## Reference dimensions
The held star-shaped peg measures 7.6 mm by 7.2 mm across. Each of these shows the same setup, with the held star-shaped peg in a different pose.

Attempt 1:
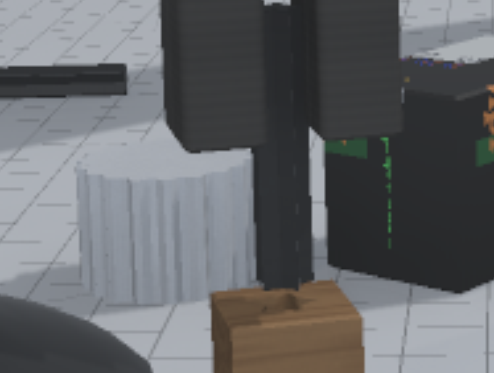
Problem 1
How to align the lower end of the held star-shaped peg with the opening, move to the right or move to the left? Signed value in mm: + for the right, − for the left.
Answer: 0.0
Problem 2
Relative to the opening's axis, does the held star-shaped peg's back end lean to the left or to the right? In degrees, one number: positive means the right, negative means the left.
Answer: 0.0
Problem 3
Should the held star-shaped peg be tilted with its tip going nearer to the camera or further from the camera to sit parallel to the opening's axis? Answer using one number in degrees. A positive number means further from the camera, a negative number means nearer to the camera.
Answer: 0.0
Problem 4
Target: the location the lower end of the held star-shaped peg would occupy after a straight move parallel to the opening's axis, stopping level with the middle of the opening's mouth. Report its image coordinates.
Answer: (284, 302)

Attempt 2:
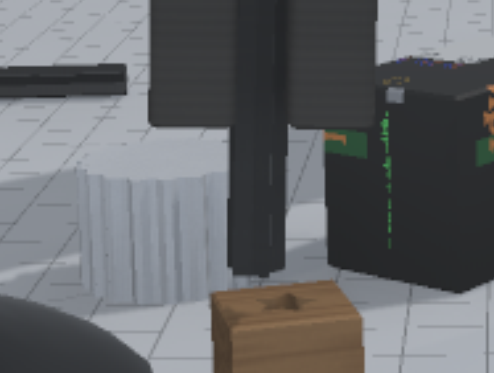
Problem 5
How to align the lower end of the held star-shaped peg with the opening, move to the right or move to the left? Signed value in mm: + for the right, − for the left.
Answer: +3.8
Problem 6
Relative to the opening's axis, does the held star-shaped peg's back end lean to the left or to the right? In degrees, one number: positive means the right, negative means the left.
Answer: +3.3
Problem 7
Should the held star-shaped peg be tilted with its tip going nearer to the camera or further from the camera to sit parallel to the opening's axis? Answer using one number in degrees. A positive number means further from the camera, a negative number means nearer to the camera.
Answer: +0.6
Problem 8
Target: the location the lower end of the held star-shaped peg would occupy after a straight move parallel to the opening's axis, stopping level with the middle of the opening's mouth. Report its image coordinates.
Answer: (255, 311)
